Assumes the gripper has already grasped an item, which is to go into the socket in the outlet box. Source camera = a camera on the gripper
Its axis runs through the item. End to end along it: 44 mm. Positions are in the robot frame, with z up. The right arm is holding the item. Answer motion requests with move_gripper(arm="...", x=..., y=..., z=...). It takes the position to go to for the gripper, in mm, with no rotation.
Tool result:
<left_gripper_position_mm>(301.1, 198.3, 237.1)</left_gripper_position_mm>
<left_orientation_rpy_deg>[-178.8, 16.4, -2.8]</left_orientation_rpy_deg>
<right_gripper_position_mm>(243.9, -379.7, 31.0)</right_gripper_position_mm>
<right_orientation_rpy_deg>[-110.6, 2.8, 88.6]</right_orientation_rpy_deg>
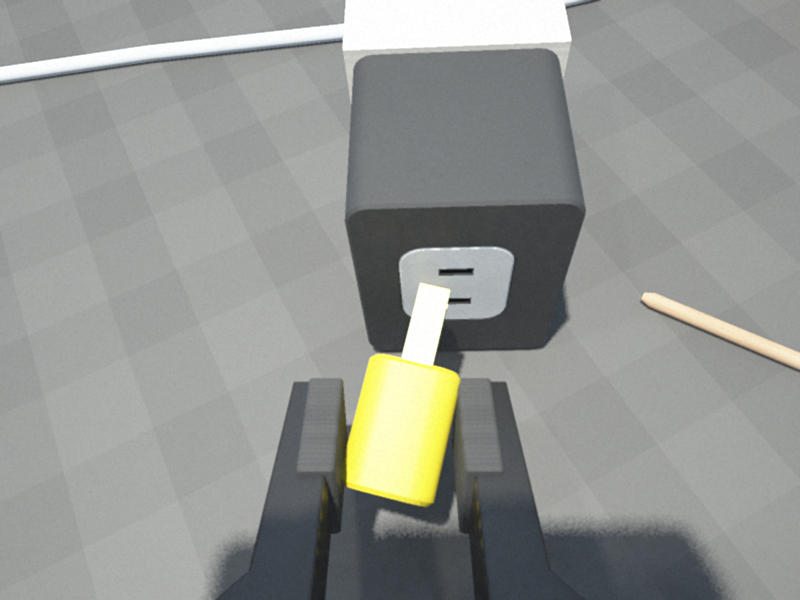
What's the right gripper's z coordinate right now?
31.0 mm
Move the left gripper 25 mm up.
move_gripper(arm="left", x=301.1, y=198.3, z=262.1)
